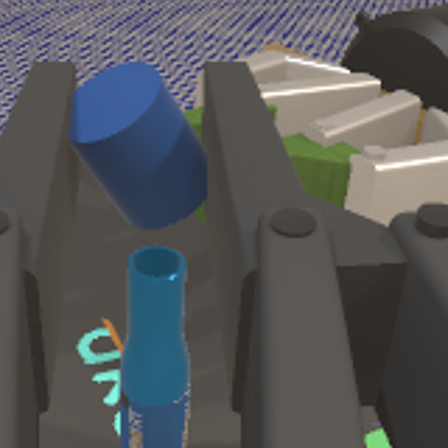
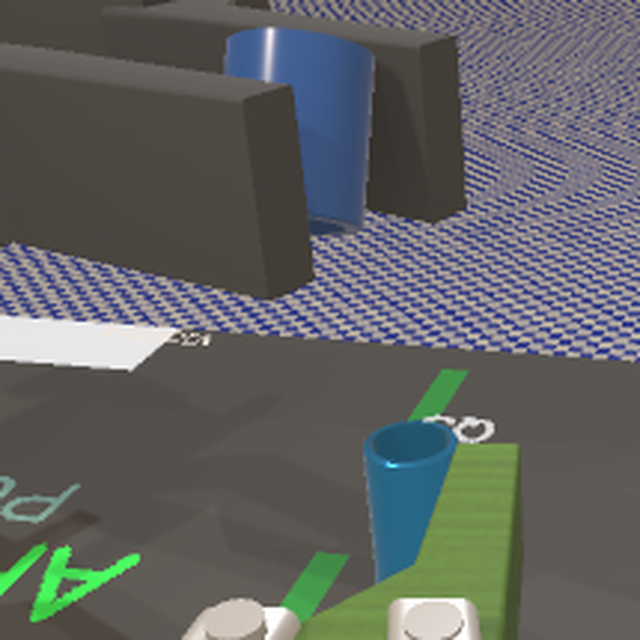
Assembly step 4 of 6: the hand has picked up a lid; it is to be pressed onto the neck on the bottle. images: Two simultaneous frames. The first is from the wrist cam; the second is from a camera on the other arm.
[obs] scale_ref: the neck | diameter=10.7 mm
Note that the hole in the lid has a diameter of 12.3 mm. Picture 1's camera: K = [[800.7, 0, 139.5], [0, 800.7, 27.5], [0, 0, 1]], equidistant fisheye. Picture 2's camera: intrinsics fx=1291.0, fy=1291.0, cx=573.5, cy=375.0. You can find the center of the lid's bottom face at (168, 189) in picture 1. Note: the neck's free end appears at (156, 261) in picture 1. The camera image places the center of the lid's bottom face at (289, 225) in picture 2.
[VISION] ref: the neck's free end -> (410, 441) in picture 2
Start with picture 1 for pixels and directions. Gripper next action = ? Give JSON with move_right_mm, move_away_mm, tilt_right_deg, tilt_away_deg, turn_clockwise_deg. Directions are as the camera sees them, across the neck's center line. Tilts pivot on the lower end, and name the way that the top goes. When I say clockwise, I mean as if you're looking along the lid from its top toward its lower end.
{"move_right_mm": -1.7, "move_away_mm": 13.4, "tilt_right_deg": 26, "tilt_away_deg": 13, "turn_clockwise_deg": 0}

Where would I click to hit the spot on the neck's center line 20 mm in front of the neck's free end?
(157, 167)

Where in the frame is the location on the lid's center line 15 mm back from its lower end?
(122, 121)

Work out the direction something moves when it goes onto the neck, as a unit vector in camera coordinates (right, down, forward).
[0.00, 0.94, 0.34]

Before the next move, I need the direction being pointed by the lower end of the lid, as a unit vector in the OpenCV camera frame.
[0.45, 0.76, 0.48]

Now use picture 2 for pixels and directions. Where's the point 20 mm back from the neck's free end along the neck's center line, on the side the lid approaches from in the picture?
(396, 276)

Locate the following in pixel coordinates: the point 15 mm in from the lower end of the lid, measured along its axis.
(299, 89)

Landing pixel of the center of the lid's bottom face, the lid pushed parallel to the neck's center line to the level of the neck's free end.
(313, 418)

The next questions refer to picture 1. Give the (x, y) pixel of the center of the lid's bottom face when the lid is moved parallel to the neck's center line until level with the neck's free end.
(165, 309)
